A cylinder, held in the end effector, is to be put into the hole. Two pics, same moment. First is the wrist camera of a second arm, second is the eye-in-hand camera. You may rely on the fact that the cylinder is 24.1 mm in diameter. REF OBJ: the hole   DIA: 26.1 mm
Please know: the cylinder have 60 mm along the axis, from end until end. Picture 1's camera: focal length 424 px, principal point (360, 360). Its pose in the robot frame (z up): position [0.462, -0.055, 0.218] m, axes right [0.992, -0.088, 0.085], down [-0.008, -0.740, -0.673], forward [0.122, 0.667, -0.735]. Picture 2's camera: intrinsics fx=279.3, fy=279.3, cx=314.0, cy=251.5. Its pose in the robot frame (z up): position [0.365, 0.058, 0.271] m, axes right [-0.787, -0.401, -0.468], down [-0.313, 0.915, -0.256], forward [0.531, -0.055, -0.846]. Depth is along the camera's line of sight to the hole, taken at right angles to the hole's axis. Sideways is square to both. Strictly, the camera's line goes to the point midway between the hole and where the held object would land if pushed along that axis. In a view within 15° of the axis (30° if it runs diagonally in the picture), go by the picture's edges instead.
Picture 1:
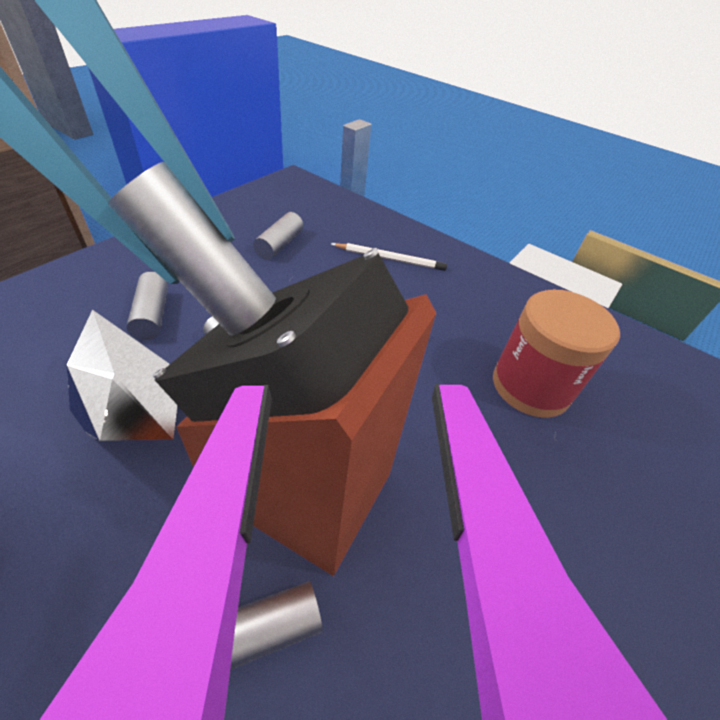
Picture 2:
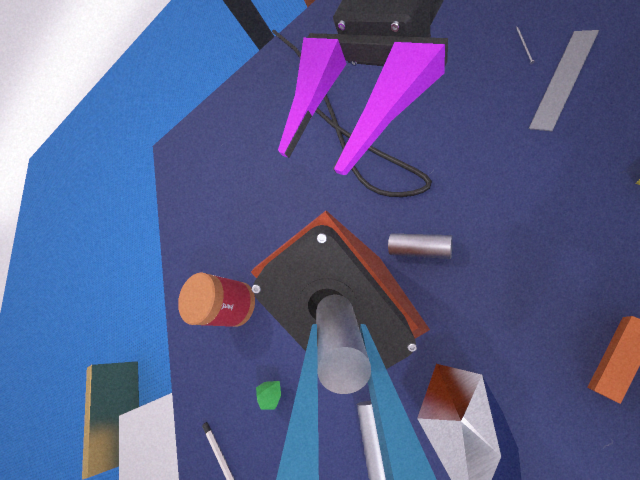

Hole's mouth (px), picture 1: (267, 315)
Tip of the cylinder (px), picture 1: (252, 315)
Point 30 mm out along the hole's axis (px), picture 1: (220, 251)
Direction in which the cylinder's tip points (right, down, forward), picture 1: [0.54, 0.70, 0.46]
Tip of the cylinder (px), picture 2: (334, 311)
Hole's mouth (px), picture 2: (327, 306)
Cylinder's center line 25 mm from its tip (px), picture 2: (337, 330)
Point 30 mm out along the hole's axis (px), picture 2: (325, 332)
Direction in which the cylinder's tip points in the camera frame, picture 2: [0.00, -0.23, 0.97]
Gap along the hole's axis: 3.0 mm
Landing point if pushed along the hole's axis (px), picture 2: (334, 309)
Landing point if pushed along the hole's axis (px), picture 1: (256, 321)
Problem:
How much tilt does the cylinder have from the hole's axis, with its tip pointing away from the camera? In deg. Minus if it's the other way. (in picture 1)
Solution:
4.0
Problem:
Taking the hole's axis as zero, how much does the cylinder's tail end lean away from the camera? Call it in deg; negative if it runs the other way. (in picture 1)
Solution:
-4.0
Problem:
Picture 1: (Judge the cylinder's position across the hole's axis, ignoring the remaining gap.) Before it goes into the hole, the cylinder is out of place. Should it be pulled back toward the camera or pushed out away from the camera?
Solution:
Pulled back
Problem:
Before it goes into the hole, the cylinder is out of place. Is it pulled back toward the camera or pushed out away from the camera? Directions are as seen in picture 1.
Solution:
Pushed out
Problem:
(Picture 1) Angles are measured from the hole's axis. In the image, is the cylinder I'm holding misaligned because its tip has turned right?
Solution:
Yes
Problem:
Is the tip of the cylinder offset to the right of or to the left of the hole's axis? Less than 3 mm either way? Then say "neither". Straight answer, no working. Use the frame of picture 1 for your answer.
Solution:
Left
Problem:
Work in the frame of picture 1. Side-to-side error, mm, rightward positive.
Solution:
-4.9 mm
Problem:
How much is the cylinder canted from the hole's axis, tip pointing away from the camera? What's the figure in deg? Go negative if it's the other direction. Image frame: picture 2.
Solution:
4.4
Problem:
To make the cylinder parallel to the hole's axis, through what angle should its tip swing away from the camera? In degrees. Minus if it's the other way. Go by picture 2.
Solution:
-4.4
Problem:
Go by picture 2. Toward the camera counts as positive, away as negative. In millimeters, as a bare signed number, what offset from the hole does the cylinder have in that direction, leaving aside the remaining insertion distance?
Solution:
-1.9
